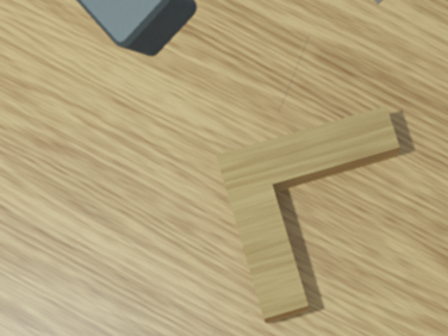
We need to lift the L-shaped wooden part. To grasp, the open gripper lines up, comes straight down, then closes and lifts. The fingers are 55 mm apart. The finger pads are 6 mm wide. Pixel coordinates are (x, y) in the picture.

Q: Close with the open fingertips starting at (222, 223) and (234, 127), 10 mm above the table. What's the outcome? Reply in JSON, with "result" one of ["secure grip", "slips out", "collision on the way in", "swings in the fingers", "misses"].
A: {"result": "slips out"}
